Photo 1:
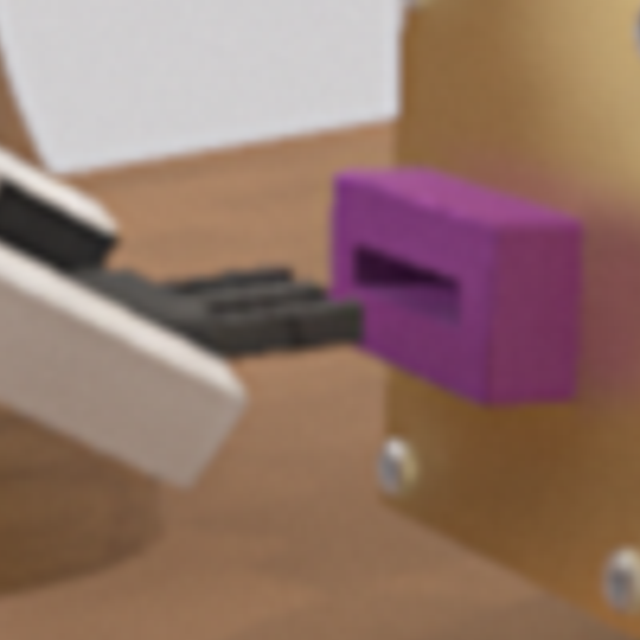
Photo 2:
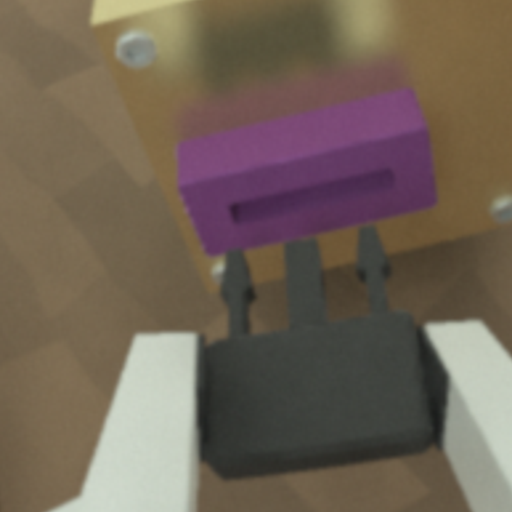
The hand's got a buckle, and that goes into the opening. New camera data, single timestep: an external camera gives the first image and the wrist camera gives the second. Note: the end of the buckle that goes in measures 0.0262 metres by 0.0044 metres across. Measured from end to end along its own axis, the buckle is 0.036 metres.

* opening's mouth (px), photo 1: (405, 285)
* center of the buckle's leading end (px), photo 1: (324, 302)
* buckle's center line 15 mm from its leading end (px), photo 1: (188, 320)
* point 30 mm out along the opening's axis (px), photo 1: (137, 299)
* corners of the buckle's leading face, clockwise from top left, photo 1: (284, 263), (363, 301), (365, 344), (286, 303)
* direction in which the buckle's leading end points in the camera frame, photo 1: [0.96, -0.16, 0.25]
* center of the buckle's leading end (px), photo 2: (302, 245)
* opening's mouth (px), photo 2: (312, 197)
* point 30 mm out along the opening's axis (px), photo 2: (338, 350)
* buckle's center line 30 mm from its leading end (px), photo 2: (317, 421)
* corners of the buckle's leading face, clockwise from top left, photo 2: (225, 250), (374, 223), (377, 240), (232, 266)
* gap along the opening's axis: 0.79 cm
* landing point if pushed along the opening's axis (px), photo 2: (296, 209)
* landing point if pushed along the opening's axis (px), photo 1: (392, 299)
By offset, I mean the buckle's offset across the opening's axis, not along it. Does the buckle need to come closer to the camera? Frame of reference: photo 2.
Yes.
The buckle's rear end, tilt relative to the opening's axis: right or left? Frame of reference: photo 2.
left
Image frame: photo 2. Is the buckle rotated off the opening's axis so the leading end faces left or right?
right
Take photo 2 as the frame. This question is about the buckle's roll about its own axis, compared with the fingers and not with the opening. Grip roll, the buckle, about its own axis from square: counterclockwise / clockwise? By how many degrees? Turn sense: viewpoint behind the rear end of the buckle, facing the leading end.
counterclockwise, 14 degrees
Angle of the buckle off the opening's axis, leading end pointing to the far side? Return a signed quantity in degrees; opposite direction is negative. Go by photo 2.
-5
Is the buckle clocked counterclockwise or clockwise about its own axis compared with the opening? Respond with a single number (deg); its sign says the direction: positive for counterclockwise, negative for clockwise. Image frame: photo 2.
0
